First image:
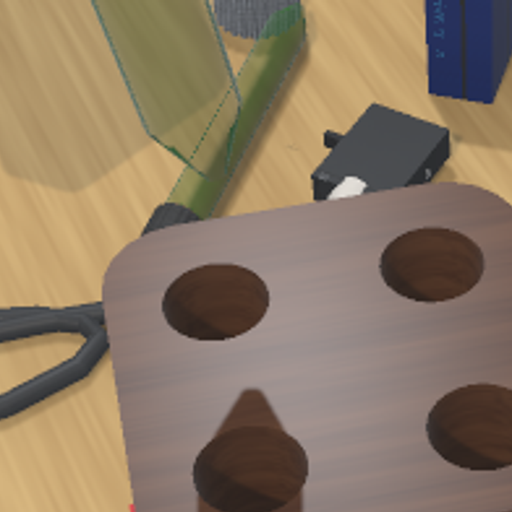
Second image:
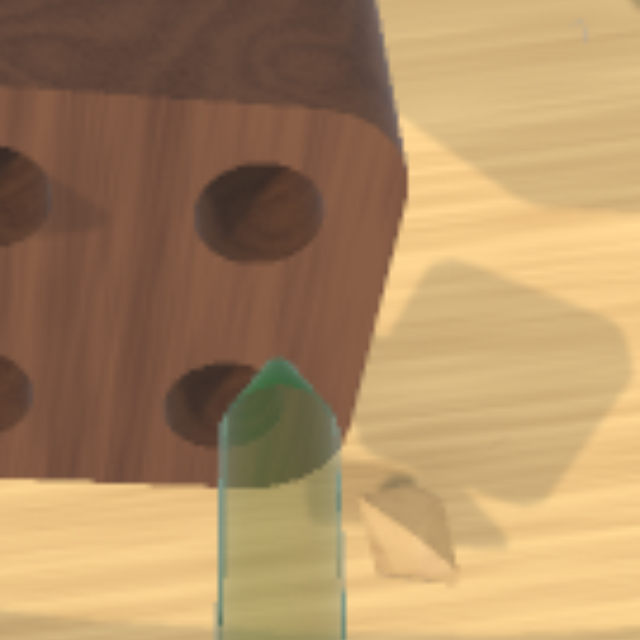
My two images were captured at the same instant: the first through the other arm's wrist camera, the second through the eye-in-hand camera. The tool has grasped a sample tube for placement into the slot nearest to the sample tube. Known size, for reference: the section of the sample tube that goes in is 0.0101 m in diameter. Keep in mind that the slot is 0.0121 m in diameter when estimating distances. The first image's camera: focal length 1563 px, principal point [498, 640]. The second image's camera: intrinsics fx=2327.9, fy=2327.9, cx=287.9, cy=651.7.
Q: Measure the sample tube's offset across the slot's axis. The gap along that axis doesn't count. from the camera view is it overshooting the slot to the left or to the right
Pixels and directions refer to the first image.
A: to the right
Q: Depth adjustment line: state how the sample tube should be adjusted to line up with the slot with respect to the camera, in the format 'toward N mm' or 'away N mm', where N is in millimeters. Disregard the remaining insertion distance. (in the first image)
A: toward 0.8 mm
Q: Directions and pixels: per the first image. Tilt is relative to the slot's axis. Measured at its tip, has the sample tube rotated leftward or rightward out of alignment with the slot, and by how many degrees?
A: Rightward, 7°
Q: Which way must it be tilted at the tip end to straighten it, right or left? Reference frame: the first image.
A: left
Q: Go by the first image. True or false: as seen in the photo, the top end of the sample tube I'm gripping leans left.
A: True
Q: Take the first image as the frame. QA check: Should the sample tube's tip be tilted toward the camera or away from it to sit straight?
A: The tip should be tilted 6° toward the camera.
